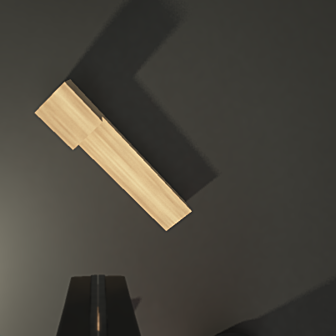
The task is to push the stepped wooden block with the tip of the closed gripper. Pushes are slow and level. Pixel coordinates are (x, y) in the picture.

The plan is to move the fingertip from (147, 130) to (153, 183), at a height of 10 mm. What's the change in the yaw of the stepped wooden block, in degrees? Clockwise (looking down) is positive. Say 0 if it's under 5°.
12
